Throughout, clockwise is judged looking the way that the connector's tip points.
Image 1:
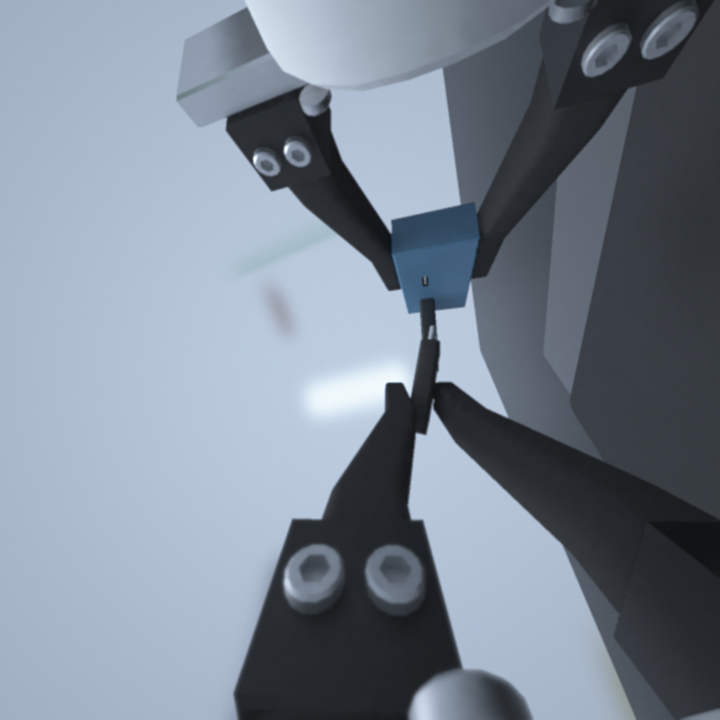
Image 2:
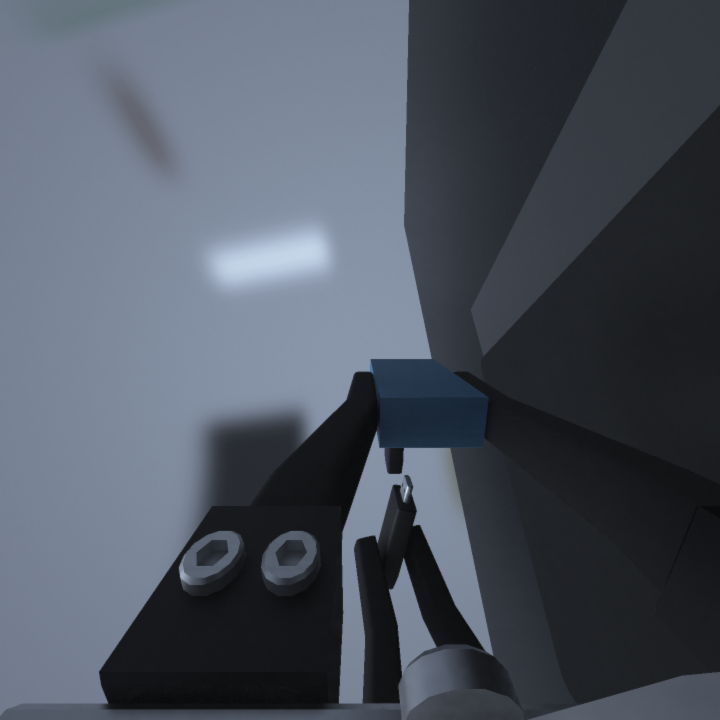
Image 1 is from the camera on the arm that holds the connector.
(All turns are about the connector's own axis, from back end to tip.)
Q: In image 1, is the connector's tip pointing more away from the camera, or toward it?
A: Away

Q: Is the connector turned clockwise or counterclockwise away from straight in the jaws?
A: Counterclockwise
